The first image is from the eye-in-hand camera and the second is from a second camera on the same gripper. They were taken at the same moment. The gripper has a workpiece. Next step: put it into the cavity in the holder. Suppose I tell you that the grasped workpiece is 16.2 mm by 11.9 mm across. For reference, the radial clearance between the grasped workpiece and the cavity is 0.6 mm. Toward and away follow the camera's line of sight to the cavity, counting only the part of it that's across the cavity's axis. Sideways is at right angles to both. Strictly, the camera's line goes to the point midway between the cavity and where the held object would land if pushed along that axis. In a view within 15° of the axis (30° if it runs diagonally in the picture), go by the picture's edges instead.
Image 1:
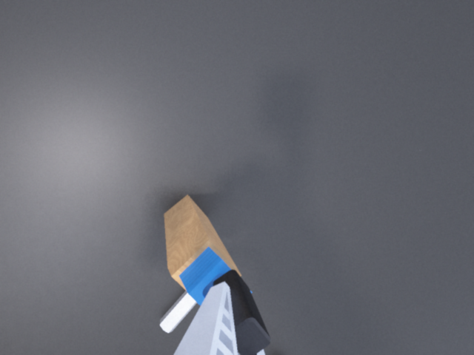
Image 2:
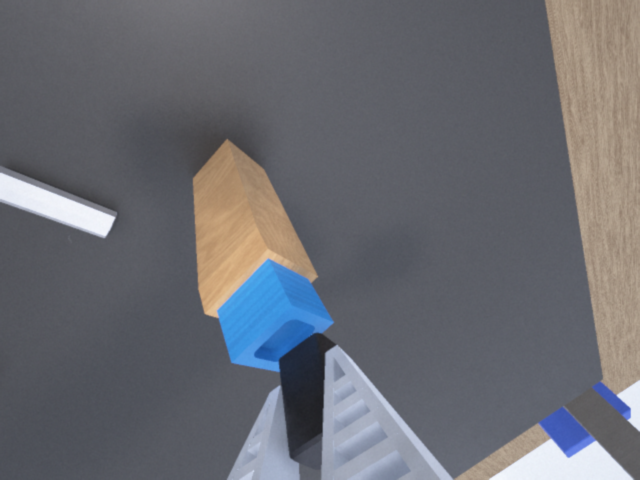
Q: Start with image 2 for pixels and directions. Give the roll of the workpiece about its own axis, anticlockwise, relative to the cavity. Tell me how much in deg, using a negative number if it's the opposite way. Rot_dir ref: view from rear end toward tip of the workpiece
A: -4
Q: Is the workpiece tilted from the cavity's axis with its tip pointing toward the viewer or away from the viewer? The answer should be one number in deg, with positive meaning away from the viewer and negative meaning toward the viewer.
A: +12
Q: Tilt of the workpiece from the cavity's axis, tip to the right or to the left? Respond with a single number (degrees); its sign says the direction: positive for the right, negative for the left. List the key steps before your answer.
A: Tip at (308, 352)
20 mm back along its center line: (322, 416)
If it were straight, that would be at (339, 416)
The difference has a component of 15.6 px to the left
At about 4.05 px/mm, that's 15.6 / 4.05 = 3.9 mm
Its rear end leans asin(3.9 / 20) = 11° that way, so its tip points to the right
Final answer: +11
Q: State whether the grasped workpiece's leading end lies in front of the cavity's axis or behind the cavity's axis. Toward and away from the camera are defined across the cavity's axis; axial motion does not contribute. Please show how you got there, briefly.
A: Image 2: tip at (308, 352), cavity at (285, 341)
Image 1: tip at (231, 285), cavity at (222, 293)
Let g be the gap along the axis, d the offset away from image 2's camera, and s the offset to the right in image 2
s ≈ 4.9 mm
In image 2 it looks 5.8 mm out along the axis: 0.85 g + 0.52 d - 0.01 s = 5.8
In image 1 it looks 5.0 mm across the axis (right is positive): 0.91 d + 0.41 s = 5.0
Solving: g = 4.9 mm, d = 3.3 mm
Final answer: Behind
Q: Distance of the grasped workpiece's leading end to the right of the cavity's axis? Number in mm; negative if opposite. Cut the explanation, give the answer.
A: +4.9
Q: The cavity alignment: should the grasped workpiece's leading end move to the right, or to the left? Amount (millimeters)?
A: Left, 4.9 mm
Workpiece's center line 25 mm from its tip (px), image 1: (246, 332)
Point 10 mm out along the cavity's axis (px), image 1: (230, 304)
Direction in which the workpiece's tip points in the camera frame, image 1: [-0.25, -0.28, 0.93]
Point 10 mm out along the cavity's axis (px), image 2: (297, 370)
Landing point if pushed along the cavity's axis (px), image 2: (302, 339)
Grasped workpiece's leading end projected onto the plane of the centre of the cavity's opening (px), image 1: (226, 280)
